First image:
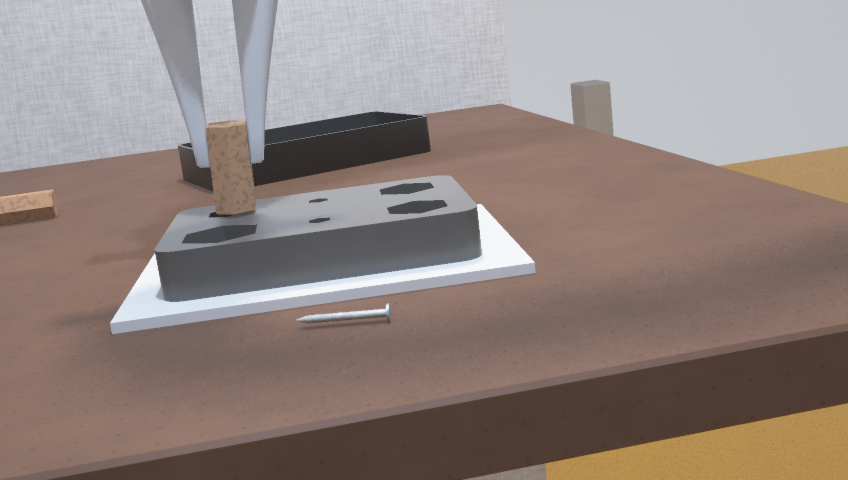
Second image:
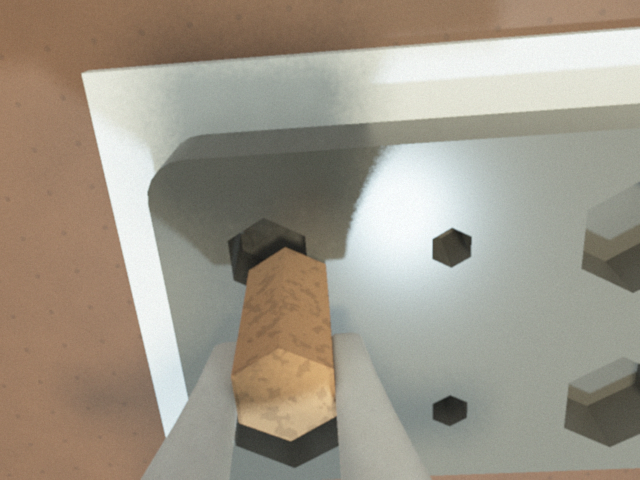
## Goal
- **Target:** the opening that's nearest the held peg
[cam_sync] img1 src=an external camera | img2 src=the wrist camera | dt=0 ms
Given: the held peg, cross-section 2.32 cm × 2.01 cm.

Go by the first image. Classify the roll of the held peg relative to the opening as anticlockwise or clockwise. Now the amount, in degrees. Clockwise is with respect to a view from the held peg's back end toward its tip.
0°
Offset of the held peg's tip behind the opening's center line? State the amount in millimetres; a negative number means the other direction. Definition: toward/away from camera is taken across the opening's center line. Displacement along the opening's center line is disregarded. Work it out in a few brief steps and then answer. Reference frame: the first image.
The first image: tip at [236, 211], opening at [228, 212]
The second image: tip at [289, 285], opening at [268, 258]
Let g be the gap along the axis, d the offset away from the first image's camera, and s the offset to the right in the first image
s ≈ 4.2 mm
In the first image it looks 0.1 mm out along the axis: 0.98 g + 0.18 d = 0.1
In the second image it looks 5.7 mm out along the axis: 0.45 g - 0.82 d - 0.36 s = 5.7
Solving: g = 1.6 mm, d = -7.9 mm
Final answer: -7.9
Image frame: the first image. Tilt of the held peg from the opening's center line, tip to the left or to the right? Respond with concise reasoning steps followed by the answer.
Tip at [236, 211]
30 mm back along its center line: [230, 154]
If it were straight, that would be at [227, 154]
The difference has a component of 2.6 px to the right
At about 1.97 px/mm, that's 2.6 / 1.97 = 1.3 mm
Its back end leans asin(1.3 / 30) = 2° that way, so its tip points to the left
Final answer: left
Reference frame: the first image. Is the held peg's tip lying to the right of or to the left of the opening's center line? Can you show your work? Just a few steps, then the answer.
Tip at [236, 211], opening at [228, 212]
Gap along the axis ≈ 1.6 mm
Pushed straight in, it lands at [237, 214]
Its miss has a component of 8.1 px to the right
Scale that way ≈ 1.93 px/mm
Offset = 8.1 / 1.93 = 4.2 mm
Final answer: right
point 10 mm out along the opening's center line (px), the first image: [225, 194]
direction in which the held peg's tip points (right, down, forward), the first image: [0.07, 0.97, 0.24]
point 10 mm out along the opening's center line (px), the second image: [264, 276]
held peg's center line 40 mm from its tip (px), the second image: [285, 379]
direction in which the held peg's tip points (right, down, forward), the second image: [-0.02, -0.43, 0.90]
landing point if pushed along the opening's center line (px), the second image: [290, 282]
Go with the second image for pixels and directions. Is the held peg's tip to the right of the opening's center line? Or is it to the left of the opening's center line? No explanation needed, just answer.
right
